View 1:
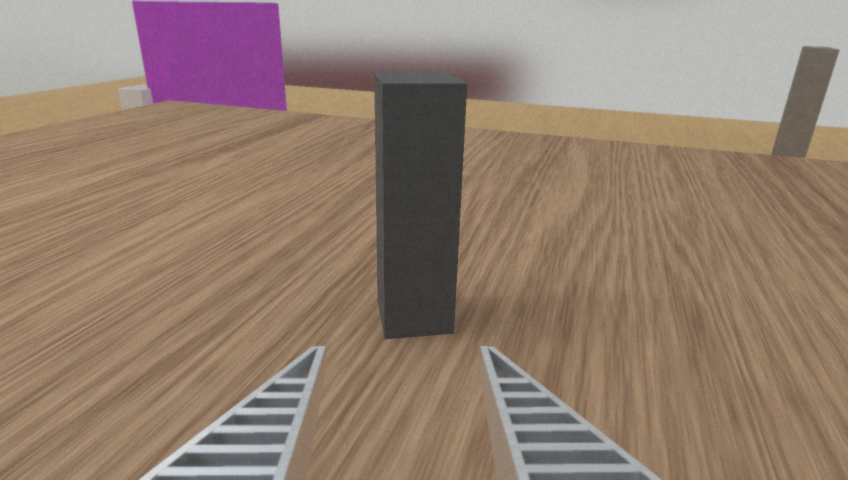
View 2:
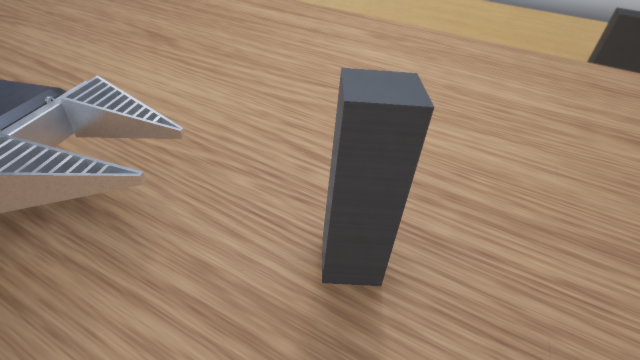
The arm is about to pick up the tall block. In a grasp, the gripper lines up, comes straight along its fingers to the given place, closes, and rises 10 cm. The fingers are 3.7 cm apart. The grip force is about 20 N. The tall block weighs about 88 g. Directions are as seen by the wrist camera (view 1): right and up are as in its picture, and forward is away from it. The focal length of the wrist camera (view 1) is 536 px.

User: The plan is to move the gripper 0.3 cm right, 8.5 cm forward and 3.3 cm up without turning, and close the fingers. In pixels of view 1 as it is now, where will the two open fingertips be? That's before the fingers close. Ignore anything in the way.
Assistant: (372, 227) and (465, 228)

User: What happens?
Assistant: It's held firmly, and lifts cleanly.

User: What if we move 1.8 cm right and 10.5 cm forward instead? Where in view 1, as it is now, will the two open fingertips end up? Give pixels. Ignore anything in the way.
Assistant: (411, 303) and (496, 303)

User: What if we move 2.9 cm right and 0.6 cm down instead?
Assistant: (446, 381) and (598, 381)

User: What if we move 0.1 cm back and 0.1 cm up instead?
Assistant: (325, 349) and (479, 349)

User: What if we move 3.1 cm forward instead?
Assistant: (344, 333) and (468, 333)
